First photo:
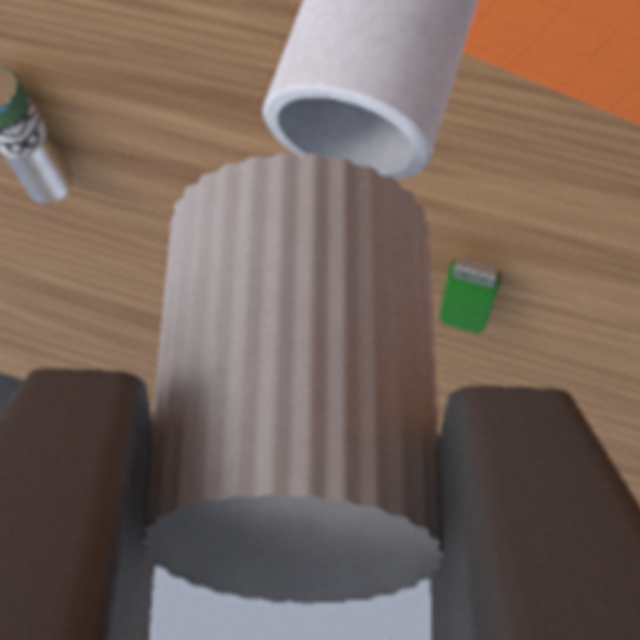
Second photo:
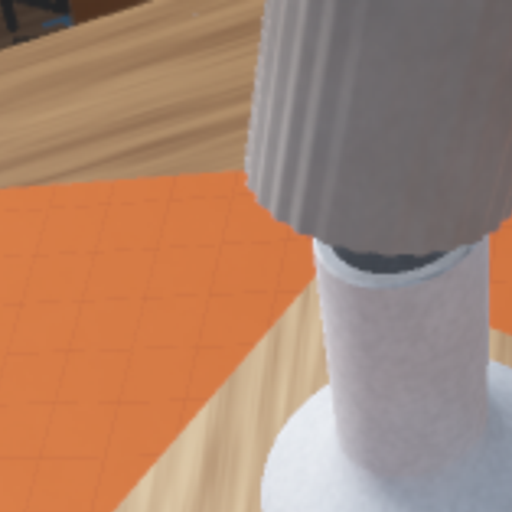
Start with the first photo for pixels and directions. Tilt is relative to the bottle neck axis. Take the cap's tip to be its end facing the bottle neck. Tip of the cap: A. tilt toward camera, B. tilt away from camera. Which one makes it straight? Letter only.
A
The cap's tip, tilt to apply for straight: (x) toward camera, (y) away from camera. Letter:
x
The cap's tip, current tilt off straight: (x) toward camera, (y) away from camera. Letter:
y
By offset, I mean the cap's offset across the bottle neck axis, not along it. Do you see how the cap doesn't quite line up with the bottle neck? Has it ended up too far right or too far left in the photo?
It's ended up too far left.
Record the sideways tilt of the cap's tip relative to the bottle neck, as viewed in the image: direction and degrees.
Left, 15°
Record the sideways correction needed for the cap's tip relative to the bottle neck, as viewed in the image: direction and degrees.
Right, 15°
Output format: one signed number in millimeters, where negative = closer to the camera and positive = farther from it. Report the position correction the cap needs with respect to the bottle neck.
-3.2
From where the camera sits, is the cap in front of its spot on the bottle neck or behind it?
behind
